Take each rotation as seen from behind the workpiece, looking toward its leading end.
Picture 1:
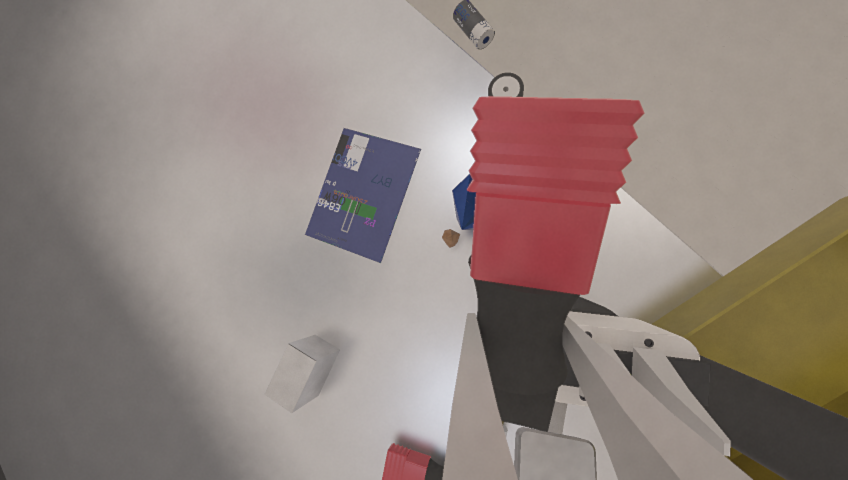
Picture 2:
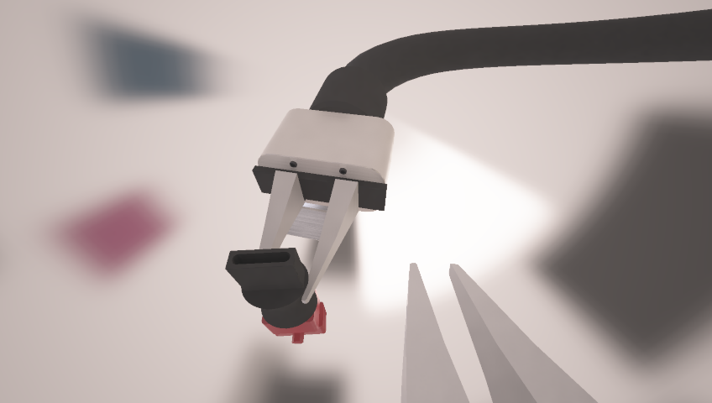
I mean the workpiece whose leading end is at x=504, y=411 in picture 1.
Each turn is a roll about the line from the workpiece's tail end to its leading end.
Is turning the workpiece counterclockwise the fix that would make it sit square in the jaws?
yes
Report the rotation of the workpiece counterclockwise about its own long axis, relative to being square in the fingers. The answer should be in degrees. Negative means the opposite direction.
-14.1
